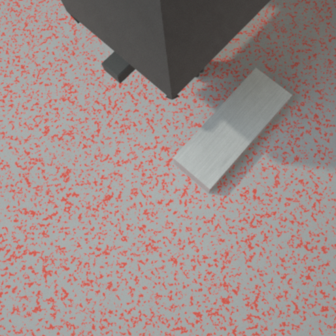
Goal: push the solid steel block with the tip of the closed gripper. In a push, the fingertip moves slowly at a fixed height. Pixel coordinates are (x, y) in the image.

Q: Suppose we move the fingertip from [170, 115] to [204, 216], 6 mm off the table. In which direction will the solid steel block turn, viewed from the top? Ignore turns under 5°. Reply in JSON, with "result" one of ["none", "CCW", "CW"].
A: {"result": "CCW"}
